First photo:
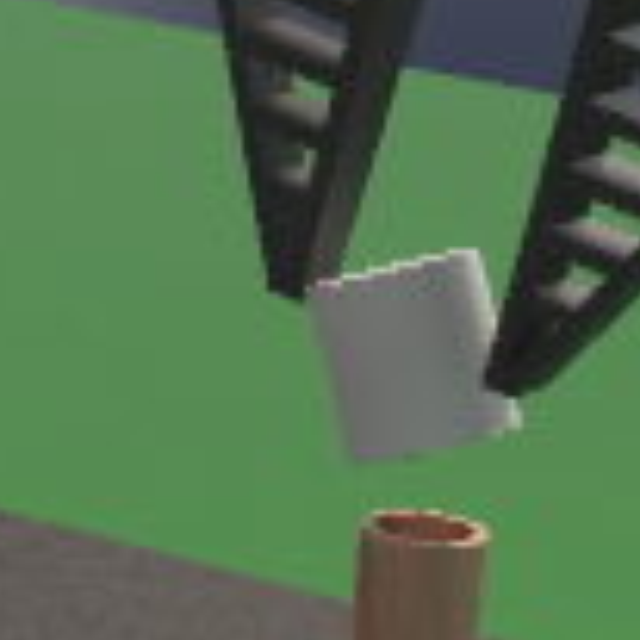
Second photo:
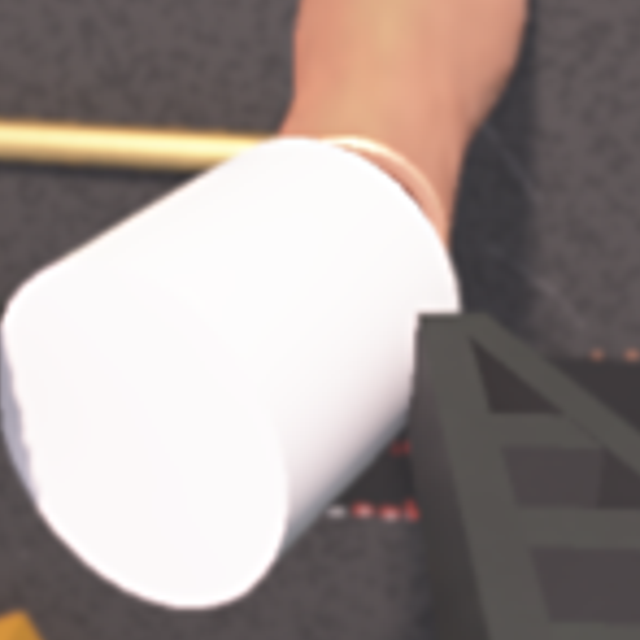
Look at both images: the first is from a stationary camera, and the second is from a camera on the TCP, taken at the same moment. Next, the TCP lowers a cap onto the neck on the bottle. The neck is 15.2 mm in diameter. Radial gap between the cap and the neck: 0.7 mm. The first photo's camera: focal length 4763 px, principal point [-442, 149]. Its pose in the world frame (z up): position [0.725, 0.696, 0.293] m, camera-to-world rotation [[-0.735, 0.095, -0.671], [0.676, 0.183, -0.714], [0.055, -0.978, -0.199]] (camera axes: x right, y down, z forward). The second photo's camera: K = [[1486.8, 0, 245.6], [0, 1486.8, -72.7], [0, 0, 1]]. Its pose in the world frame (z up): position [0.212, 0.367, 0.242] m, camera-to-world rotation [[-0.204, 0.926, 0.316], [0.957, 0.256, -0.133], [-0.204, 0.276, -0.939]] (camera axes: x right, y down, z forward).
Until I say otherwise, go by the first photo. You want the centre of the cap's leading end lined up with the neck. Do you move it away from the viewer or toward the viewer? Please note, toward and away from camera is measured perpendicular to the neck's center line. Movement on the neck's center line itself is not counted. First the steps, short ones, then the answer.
The first photo: leading end at [434, 445], neck at [424, 527]
The second photo: leading end at [322, 282], neck at [346, 232]
Let g be the gap along the axis, d the offset away from the first photo's camera, and s the offset to the right in the first photo
s ≈ 0.3 mm
In the first photo it looks 9.9 mm out along the axis: 0.97 g + 0.26 d = 9.9
In the second photo it looks 3.8 mm out along the axis: 0.48 g - 0.69 d - 0.54 s = 3.8
Solving: g = 9.9 mm, d = 1.1 mm
Final answer: toward
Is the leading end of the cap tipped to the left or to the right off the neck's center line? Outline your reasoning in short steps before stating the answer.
Leading end at [434, 445]
20 mm back along its center line: [395, 283]
If it were straight, that would be at [449, 283]
The difference has a component of 54.7 px to the left
At about 8.48 px/mm, that's 54.7 / 8.48 = 6.5 mm
Its back end leans asin(6.5 / 20) = 19° that way, so its leading end points to the right
Final answer: right
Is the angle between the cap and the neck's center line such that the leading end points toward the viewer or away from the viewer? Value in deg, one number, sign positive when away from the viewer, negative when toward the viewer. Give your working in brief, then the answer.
If it were straight, the cap would be seen about 76° from end-on
It's seen about 87° from end-on
Its back end leans 87 - 76 = 11° away from the viewer, so its leading end points toward the viewer
Final answer: -11
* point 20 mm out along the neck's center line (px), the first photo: [439, 366]
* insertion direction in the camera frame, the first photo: [-0.05, 0.98, 0.20]
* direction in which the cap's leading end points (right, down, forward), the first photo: [0.23, 0.97, -0.04]
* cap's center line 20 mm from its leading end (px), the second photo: [151, 419]
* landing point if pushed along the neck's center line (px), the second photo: [343, 217]
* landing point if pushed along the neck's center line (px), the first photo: [427, 525]
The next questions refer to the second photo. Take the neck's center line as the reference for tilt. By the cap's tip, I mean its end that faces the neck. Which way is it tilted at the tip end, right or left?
right
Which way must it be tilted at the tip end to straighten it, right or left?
left
